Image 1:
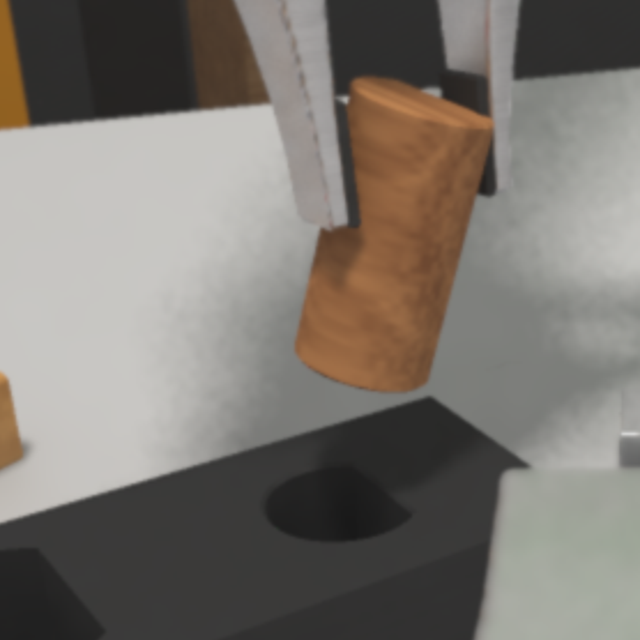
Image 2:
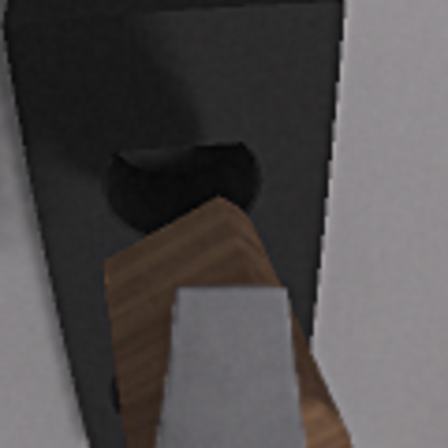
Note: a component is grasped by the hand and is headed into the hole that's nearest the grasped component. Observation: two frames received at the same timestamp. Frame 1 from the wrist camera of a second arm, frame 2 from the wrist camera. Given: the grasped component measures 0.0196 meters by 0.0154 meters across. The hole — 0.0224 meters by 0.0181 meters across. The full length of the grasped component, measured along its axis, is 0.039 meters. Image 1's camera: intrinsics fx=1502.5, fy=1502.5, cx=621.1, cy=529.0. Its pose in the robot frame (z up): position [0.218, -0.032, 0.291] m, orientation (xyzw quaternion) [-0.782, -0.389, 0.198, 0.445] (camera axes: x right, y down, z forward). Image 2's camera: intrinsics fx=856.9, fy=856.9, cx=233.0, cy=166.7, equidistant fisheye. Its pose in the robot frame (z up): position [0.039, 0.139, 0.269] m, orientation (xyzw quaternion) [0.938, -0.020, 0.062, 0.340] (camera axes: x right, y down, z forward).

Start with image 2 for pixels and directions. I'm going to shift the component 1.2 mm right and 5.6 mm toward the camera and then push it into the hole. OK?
No. That move goes the wrong way. Swing the component's rear end 5° left and 15° away from the camera, pivoting on its tip. Twist it 25° clockwise, as seen from its rear end. Move the component 1.2 mm right and 5.6 mm away from the camera. Then slide it straight in.

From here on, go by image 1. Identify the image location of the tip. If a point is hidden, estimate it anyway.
[361, 364]

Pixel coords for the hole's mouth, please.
[341, 500]

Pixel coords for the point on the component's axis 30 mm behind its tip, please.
[409, 163]

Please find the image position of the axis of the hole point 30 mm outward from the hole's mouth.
[328, 313]

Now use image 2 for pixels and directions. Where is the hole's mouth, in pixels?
[182, 187]

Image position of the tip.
[182, 260]

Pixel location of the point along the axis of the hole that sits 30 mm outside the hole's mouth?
[204, 350]

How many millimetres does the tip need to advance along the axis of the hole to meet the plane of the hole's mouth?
20.1 mm

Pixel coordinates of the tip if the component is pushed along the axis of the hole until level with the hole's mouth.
[170, 158]

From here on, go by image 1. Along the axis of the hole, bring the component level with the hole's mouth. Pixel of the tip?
[368, 485]

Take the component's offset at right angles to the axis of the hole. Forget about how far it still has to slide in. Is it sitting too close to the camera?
No

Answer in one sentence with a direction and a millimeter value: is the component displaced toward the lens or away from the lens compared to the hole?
It is displaced 3.9 mm away from the lens.
